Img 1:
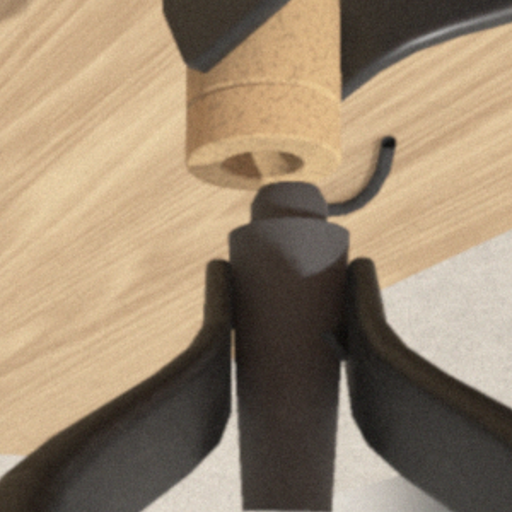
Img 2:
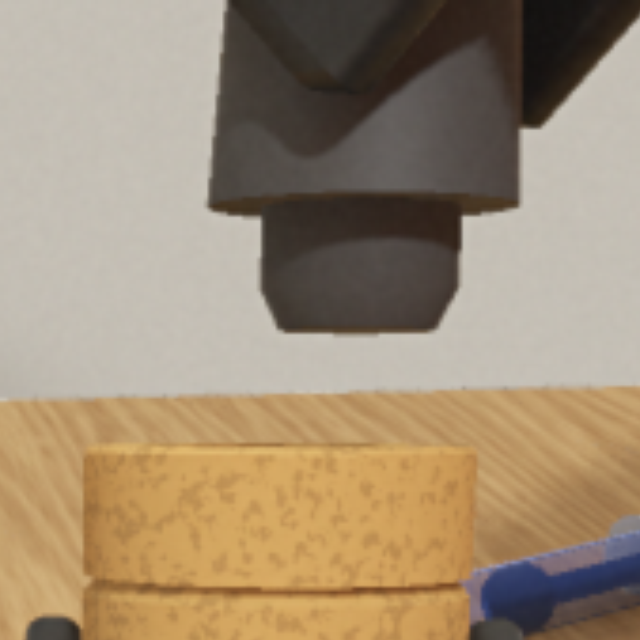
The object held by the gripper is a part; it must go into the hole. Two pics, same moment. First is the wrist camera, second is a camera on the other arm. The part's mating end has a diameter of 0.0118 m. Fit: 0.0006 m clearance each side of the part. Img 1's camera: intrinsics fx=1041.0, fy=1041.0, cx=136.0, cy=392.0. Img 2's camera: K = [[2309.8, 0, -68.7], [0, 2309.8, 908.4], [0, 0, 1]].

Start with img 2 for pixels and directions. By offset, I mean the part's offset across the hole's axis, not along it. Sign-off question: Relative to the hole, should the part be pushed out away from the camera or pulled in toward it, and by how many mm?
Out away from the camera, 7 mm
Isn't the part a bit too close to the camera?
Yes
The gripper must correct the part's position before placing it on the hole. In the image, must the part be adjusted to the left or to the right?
To the left
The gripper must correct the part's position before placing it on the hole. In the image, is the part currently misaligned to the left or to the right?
To the right
